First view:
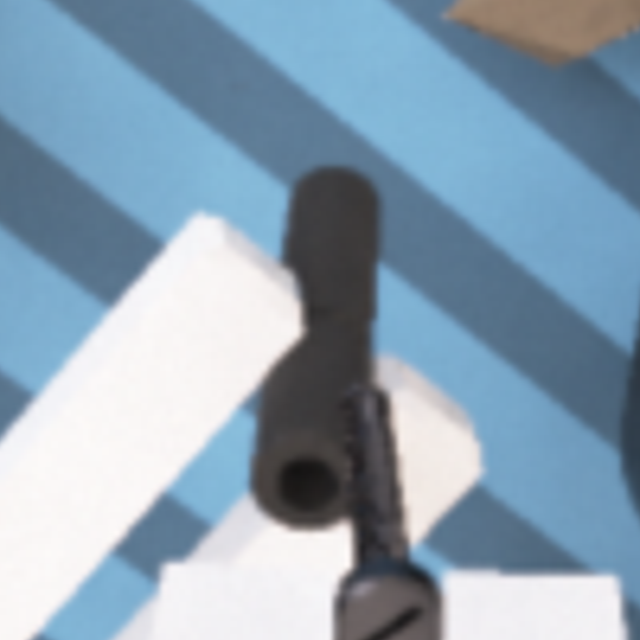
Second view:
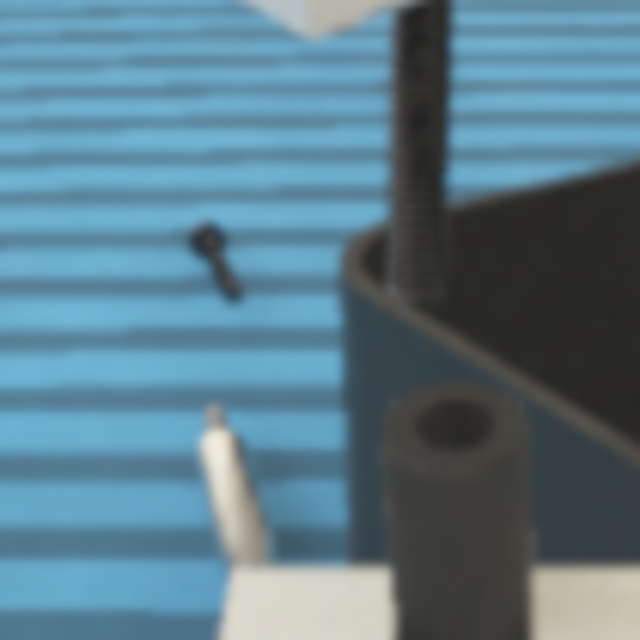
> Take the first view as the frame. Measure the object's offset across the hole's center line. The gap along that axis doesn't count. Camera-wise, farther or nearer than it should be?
Nearer
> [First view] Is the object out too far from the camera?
No
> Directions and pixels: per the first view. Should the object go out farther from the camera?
Yes
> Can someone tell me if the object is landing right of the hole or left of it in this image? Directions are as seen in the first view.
It's landing right of it.
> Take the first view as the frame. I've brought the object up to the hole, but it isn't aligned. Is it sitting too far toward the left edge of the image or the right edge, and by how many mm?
The right edge, 4.0 mm
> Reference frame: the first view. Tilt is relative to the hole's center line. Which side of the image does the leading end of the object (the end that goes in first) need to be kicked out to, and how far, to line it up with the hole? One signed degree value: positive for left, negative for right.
-4°
